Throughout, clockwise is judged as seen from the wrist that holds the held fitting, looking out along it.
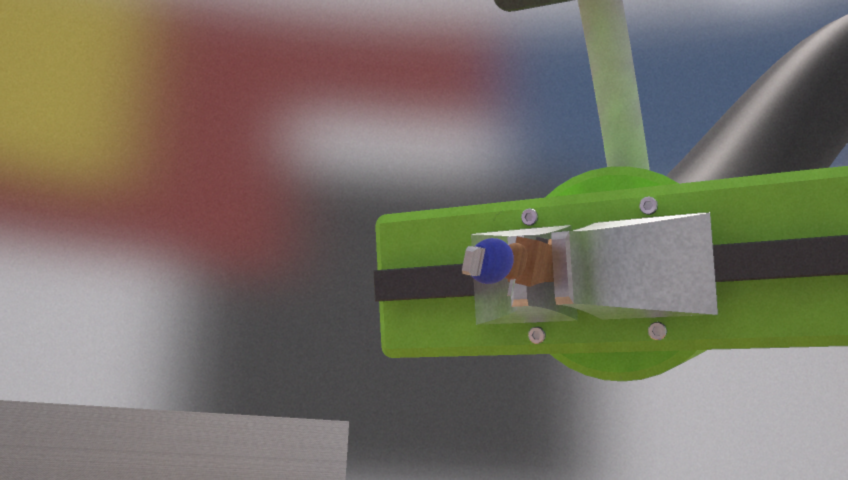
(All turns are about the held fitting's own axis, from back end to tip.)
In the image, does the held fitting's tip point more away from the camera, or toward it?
toward
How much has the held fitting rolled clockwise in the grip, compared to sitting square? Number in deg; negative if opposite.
-16.1
